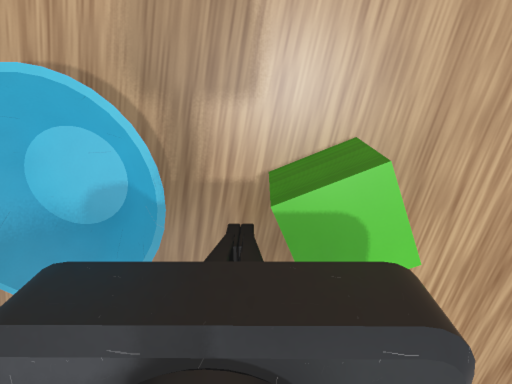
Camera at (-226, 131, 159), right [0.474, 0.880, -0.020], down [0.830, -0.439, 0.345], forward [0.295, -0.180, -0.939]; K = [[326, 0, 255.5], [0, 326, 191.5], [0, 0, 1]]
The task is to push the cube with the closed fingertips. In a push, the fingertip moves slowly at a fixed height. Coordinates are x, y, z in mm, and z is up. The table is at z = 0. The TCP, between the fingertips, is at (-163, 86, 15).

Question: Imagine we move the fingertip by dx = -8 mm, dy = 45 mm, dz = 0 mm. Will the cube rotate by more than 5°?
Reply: Yes

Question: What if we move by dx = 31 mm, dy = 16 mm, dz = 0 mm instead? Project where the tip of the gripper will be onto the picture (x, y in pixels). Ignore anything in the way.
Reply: (298, 273)

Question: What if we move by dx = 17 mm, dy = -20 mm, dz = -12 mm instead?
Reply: (226, 265)

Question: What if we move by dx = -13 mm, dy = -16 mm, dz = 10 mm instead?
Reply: (196, 240)

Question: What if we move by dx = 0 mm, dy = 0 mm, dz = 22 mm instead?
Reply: (238, 262)
